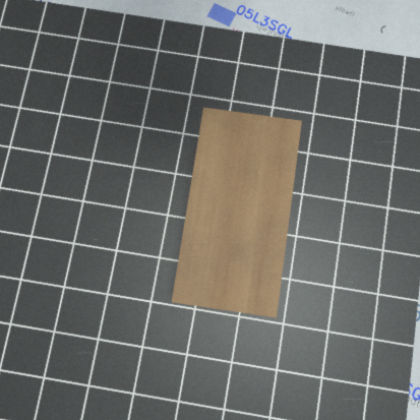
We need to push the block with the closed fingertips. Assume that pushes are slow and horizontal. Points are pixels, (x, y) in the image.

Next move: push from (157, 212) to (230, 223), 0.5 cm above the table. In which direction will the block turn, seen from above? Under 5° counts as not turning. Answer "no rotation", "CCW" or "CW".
no rotation
